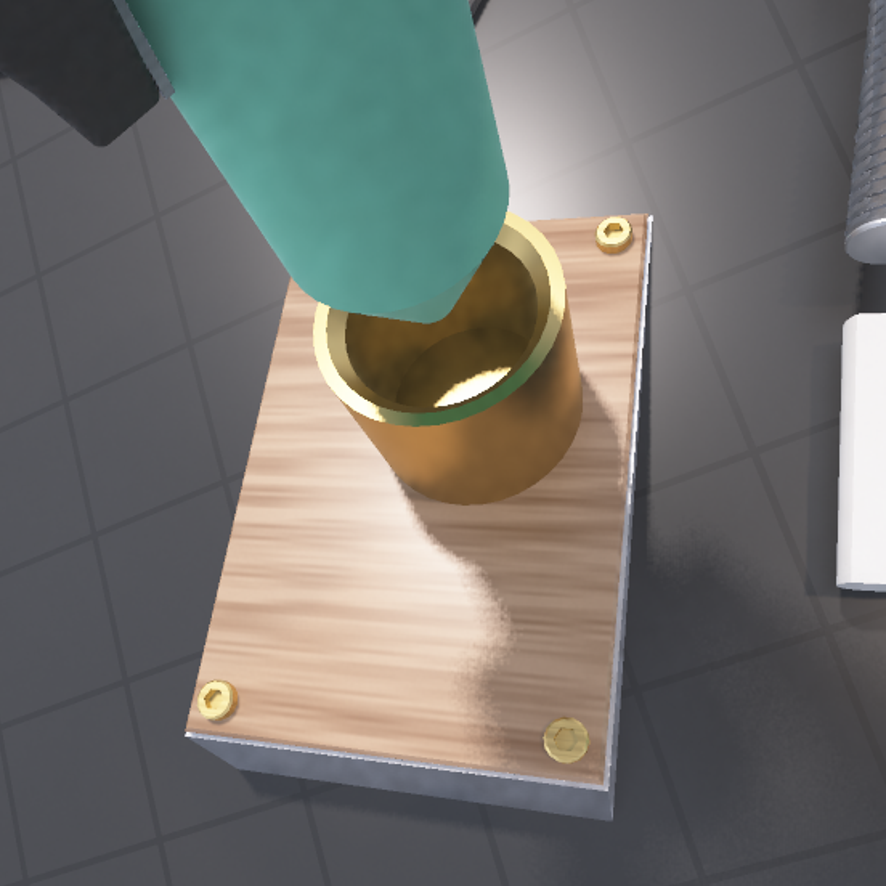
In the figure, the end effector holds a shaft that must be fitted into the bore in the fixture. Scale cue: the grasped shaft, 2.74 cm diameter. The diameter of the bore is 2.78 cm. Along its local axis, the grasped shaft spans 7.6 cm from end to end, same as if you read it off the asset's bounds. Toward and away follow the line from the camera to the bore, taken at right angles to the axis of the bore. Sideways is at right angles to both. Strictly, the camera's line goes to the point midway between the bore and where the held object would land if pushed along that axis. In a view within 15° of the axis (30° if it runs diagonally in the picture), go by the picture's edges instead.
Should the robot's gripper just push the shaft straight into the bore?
Yes. It's lined up and straight, so slide it straight in.
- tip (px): (430, 301)
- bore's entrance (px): (434, 309)
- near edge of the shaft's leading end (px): (439, 320)
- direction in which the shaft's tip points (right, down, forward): [0.22, 0.30, 0.93]
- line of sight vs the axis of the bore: 40°
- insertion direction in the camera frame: [0.22, 0.30, 0.93]
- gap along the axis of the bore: 1.7 mm
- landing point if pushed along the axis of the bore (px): (434, 309)
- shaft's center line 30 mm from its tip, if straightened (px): (346, 107)
